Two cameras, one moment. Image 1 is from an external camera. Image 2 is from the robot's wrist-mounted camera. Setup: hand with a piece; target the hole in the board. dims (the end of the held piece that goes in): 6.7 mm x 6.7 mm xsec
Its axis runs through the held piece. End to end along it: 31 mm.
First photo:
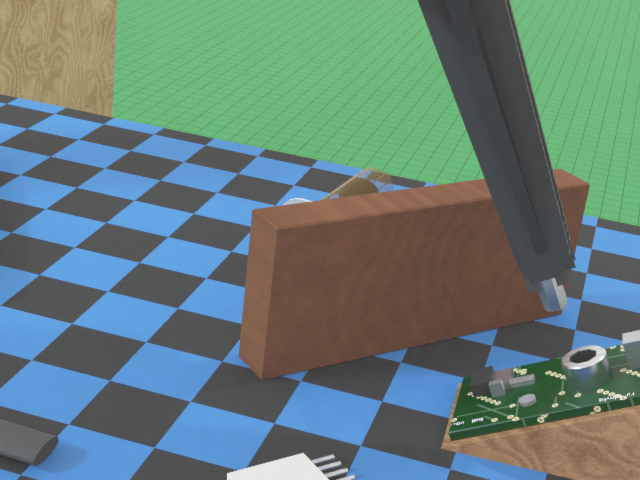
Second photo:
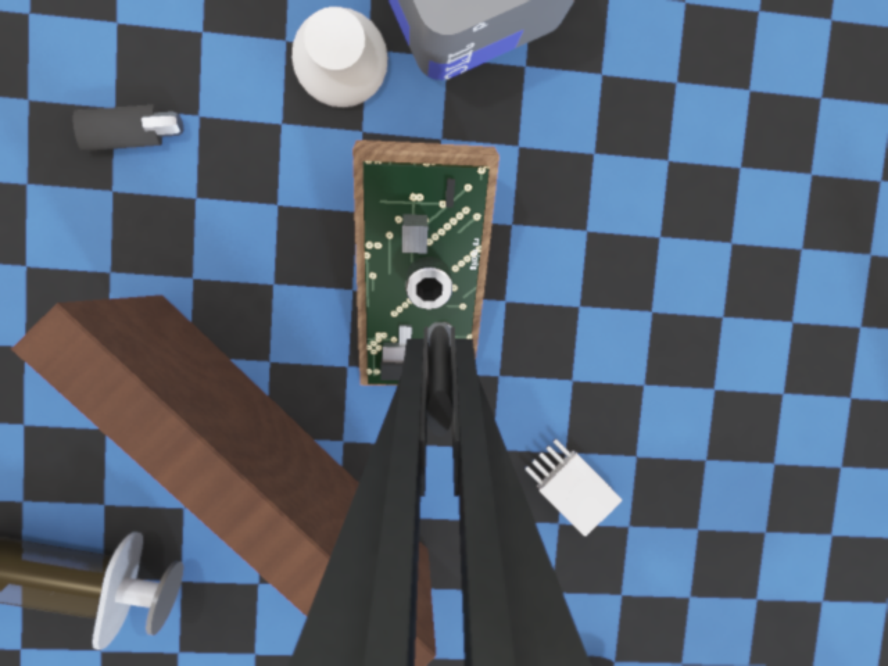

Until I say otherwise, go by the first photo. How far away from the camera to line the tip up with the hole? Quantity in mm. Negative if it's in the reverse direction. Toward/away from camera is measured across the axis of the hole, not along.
+1.8

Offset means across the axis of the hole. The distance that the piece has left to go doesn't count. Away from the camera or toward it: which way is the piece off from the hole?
toward

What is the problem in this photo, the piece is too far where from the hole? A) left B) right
A

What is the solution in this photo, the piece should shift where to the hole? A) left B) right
B
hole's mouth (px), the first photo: (582, 356)
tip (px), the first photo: (556, 307)
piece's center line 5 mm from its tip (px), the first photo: (551, 291)
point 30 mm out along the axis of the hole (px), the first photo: (553, 264)
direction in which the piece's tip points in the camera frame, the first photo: [0.33, 0.91, 0.24]
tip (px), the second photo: (439, 331)
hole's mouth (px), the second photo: (429, 289)
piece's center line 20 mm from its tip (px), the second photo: (439, 379)
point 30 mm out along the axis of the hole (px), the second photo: (432, 350)
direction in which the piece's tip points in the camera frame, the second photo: [0.00, -0.53, 0.85]
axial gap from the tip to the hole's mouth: 17.9 mm
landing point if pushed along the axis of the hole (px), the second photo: (436, 297)
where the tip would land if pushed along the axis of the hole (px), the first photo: (574, 361)
